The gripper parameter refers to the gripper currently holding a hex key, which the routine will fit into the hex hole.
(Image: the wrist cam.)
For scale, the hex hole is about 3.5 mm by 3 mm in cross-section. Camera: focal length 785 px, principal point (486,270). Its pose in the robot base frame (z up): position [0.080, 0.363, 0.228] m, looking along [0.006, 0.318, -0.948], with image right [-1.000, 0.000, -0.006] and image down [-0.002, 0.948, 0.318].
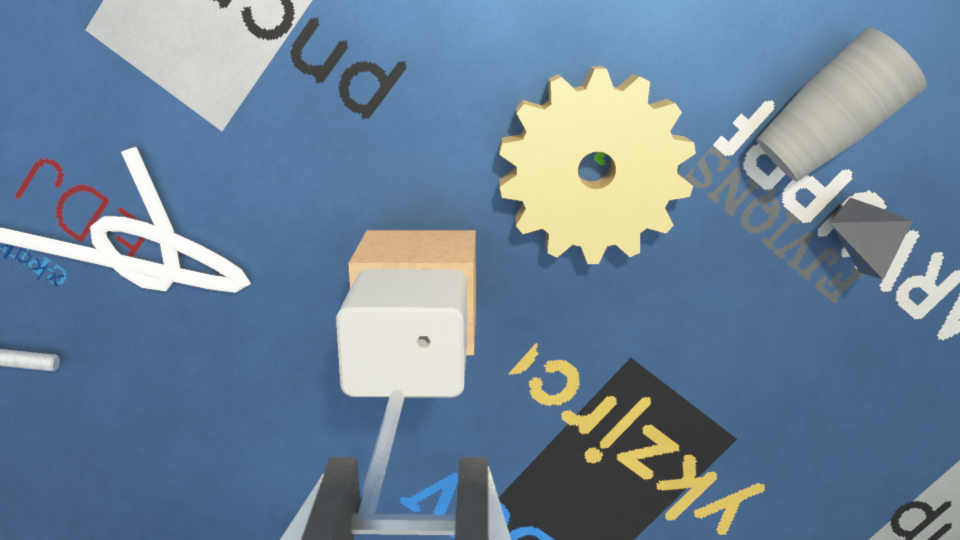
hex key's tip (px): (397,395)
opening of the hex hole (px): (423,341)
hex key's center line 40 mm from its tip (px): (366,509)
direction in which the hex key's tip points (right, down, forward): [0.02, -0.32, 0.95]
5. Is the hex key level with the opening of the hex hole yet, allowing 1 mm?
no
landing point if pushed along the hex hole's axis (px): (406,360)
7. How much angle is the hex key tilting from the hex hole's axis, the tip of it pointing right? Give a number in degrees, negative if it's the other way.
+1
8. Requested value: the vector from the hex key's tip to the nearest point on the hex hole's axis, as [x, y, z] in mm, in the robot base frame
[-4.2, -4.7, 0.0]
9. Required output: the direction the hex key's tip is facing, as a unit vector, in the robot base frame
[-0.02, 0.00, -1.00]
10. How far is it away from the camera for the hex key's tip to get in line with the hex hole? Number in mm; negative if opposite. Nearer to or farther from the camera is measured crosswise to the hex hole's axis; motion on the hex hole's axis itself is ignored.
-5.5
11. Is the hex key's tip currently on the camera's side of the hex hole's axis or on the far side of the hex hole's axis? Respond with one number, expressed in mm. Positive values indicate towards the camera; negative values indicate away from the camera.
-5.5
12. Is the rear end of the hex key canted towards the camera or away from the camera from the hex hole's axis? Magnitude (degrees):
0 degrees
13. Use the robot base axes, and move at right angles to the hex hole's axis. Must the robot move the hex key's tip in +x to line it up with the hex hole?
no
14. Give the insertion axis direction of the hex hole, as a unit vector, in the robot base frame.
[0.00, 0.00, -1.00]
